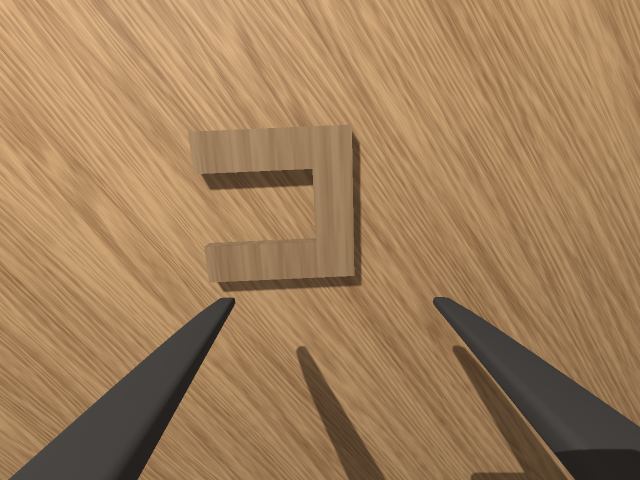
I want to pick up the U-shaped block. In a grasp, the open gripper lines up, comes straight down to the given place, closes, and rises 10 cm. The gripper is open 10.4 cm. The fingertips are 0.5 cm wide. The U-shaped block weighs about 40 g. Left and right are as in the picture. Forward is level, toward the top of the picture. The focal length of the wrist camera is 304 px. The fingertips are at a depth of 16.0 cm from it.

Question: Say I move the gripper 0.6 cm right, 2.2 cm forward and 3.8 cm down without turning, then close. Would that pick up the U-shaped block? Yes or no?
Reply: No

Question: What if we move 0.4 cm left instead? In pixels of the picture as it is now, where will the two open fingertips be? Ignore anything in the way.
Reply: (227, 301) and (425, 300)
